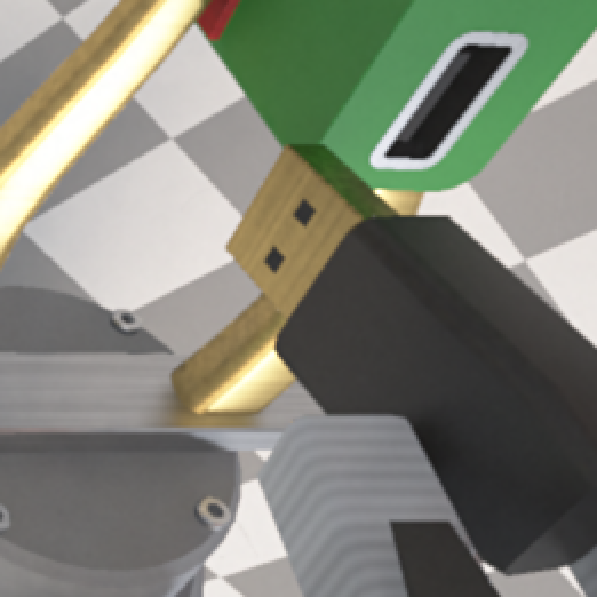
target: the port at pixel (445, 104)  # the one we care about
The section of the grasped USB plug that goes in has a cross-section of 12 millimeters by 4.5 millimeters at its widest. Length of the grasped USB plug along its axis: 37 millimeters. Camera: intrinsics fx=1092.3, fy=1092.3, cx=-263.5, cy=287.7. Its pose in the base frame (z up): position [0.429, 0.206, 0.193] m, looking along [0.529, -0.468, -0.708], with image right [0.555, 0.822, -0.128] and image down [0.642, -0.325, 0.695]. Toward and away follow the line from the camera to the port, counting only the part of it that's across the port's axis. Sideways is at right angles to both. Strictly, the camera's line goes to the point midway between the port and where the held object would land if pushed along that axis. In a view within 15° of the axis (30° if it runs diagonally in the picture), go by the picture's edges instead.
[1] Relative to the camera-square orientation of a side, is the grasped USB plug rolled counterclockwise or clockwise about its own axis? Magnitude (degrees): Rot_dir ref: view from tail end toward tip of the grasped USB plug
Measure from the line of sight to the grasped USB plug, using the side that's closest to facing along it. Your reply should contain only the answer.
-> counterclockwise, 33°
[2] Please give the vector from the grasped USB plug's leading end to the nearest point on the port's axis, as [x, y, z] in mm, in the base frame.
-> [2.5, 16.2, -3.3]
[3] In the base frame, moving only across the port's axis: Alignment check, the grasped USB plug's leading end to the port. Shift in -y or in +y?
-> +y
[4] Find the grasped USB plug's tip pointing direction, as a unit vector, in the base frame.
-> [-0.19, -0.31, -0.93]
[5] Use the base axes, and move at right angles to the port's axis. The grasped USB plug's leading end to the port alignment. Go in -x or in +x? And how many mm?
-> +x, 2.5 mm
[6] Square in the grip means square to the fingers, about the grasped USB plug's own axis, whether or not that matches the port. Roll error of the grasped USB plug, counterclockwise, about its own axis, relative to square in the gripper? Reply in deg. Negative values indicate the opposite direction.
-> -10
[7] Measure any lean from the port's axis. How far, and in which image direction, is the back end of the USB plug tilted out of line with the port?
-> 8° to the right
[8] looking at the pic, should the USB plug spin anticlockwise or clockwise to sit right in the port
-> anticlockwise
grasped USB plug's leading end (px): [272, 197]
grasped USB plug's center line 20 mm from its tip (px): [420, 350]
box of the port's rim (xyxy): [380, 42, 516, 160]
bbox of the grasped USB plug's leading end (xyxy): [222, 142, 325, 247]
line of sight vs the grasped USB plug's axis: 55°
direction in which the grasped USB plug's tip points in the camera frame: [-0.24, -0.67, 0.71]
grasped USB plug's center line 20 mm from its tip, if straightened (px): [382, 365]
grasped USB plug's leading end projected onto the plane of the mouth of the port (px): [257, 174]
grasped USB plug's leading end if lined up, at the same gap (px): [465, 126]
